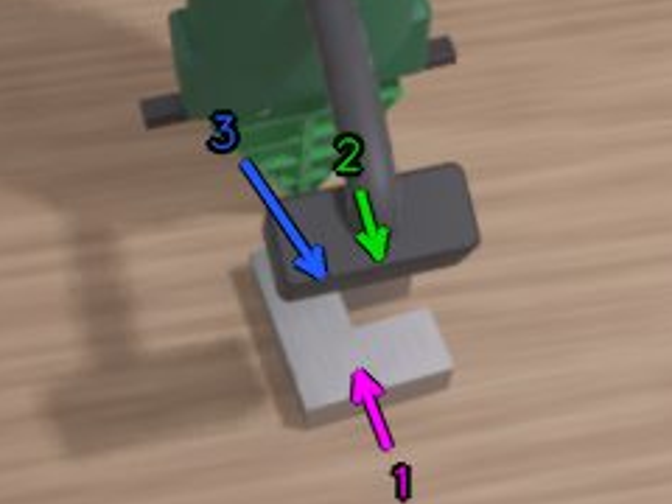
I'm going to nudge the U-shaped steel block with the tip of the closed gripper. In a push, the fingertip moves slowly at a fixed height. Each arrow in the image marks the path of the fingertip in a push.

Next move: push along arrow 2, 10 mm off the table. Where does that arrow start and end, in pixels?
From [360, 193] to [378, 255]

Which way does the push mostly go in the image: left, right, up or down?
down

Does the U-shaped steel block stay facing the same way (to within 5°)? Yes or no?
No
